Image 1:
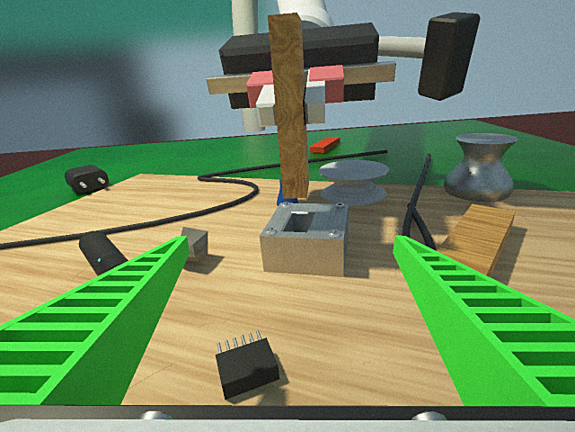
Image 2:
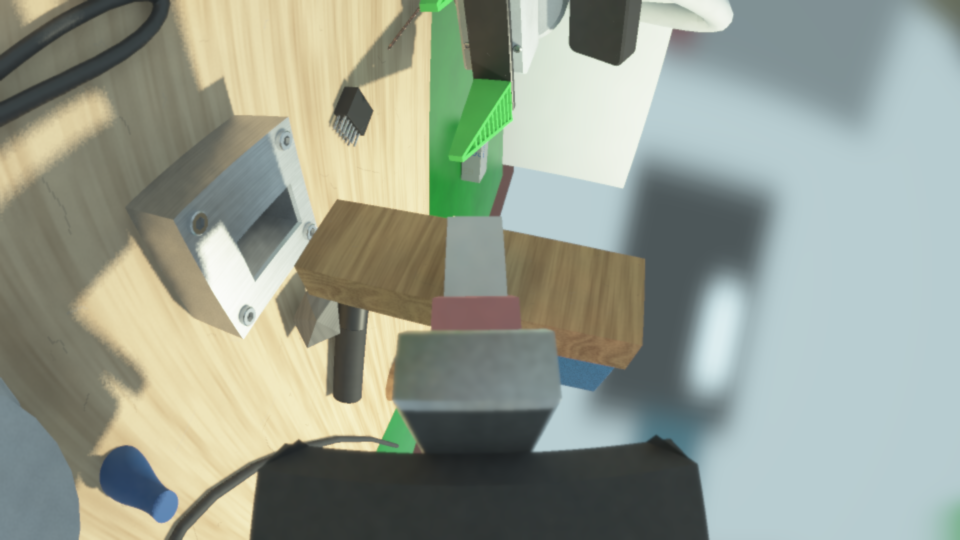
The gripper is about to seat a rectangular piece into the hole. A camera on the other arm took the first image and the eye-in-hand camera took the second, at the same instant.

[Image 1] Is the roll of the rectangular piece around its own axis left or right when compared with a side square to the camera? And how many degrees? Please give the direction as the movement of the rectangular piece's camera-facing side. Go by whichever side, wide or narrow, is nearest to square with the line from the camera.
Left, 6°
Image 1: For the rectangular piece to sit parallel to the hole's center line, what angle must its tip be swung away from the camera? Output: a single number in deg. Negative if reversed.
0
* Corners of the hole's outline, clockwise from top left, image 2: (289, 187), (300, 222), (255, 278), (239, 243)
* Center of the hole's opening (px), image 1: (298, 221)
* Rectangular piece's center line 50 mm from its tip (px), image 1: (291, 103)
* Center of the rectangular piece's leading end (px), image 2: (322, 245)
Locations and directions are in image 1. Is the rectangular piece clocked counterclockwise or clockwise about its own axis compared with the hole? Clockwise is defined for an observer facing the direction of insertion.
Counterclockwise
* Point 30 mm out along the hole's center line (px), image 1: (295, 175)
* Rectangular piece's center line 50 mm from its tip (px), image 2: (488, 282)
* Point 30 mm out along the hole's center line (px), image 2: (352, 249)
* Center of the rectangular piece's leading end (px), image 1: (296, 190)
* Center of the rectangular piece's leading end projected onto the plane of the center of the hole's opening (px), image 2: (270, 234)
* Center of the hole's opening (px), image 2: (272, 231)
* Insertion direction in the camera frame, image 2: [-0.97, -0.21, 0.15]
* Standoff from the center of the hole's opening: 20.3 mm
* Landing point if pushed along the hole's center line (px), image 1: (298, 220)
